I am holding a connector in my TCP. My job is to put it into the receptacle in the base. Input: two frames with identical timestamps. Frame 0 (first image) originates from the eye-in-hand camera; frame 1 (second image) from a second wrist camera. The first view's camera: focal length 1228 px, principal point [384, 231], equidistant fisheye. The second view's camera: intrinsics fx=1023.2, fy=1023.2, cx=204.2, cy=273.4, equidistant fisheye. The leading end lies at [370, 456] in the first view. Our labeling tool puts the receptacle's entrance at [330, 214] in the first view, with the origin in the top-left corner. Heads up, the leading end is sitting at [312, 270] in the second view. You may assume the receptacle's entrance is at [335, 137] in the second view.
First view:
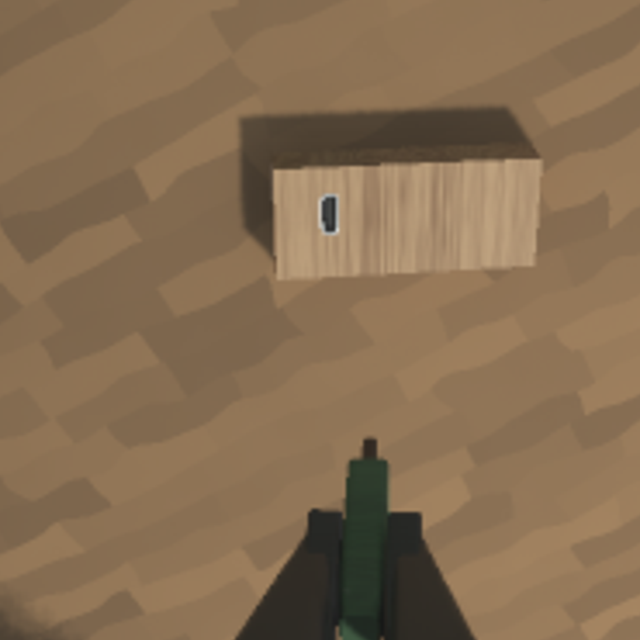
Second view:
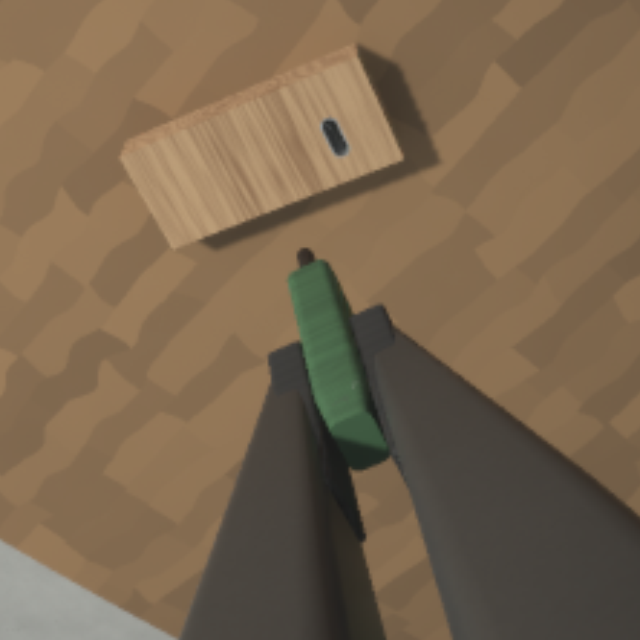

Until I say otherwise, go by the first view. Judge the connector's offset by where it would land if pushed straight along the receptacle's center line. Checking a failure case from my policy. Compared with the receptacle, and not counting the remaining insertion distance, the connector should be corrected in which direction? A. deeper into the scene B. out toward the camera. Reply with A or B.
B
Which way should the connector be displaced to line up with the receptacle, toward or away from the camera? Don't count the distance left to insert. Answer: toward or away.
toward
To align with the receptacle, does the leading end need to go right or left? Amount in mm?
2.2 mm right
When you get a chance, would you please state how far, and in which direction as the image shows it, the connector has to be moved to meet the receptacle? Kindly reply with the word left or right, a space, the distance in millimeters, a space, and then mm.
right 2.2 mm
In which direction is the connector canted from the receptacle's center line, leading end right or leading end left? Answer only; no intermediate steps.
right
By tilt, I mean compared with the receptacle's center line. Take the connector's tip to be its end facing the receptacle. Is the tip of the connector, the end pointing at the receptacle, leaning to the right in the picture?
Yes
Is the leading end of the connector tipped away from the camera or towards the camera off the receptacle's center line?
away
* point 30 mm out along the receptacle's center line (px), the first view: [344, 281]
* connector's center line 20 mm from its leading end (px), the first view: [365, 534]
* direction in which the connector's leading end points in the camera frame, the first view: [0.02, -0.43, 0.90]
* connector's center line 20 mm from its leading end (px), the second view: [332, 340]
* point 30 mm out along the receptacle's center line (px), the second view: [337, 202]
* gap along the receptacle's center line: 71.1 mm
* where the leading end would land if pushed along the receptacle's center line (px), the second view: [315, 93]
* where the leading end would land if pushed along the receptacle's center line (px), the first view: [329, 260]
